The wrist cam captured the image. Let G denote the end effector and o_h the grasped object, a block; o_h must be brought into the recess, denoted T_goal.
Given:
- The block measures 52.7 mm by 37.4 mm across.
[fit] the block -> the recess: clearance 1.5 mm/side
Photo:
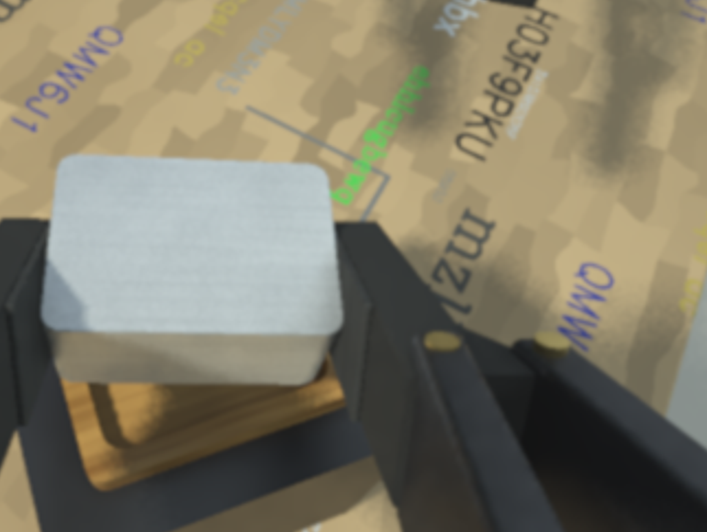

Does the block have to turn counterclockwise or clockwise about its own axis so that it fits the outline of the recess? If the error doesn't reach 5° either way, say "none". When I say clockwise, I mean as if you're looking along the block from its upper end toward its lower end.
Counterclockwise

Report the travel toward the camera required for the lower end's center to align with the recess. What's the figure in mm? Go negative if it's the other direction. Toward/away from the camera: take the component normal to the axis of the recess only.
-0.9

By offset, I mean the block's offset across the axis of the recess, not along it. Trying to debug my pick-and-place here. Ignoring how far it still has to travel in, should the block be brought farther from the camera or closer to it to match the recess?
Farther

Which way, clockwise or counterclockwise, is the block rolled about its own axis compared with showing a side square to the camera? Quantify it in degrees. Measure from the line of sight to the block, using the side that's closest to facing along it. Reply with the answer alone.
Counterclockwise, 4.7°

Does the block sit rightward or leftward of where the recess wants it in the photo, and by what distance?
Leftward, 1.8 mm
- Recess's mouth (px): [197, 337]
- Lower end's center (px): [189, 300]
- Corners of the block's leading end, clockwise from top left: [71, 222], [304, 230], [317, 384], [55, 383]
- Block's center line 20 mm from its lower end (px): [194, 253]
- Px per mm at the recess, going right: 4.1
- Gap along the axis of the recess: 22.5 mm
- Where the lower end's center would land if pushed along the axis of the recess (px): [189, 341]
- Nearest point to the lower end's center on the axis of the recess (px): [198, 296]
